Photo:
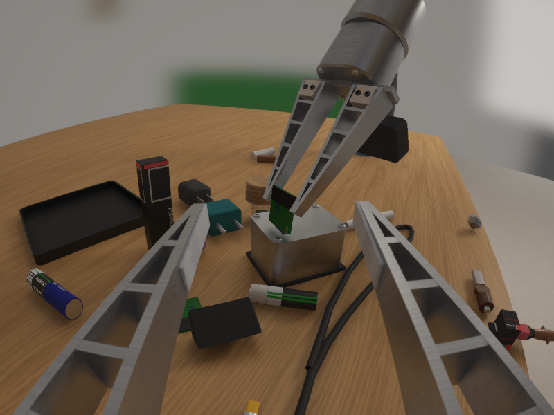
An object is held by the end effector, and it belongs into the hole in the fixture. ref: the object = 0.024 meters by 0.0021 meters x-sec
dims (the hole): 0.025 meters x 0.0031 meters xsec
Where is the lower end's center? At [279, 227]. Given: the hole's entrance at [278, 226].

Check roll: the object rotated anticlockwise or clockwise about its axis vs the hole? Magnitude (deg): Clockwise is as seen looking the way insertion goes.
15° anticlockwise
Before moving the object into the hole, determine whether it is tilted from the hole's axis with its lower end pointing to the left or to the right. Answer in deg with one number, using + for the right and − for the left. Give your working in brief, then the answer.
Lower end at [279, 227]
30 mm back along its center line: [283, 192]
If it were straight, that would be at [281, 191]
The difference has a component of 2.2 px to the right
At about 1.35 px/mm, that's 2.2 / 1.35 = 1.6 mm
Its rear end leans asin(1.6 / 30) = 3° that way, so its lower end points to the left
Final answer: -3
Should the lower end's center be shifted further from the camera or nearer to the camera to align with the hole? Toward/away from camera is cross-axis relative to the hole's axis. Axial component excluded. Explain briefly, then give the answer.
Lower end at [279, 227], hole at [278, 226]
Gap along the axis ≈ 3.7 mm
Pushed straight in, it lands at [279, 231]
Its miss has a component of 4.5 px nearer to the camera
Scale that way ≈ 0.6 px/mm
Offset = 4.5 / 0.6 = 7.5 mm
Final answer: Further
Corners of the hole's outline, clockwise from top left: [269, 220], [273, 219], [286, 233], [283, 234]
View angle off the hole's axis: 61°
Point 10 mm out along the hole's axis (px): [278, 215]
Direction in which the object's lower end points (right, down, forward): [-0.11, 0.89, 0.45]
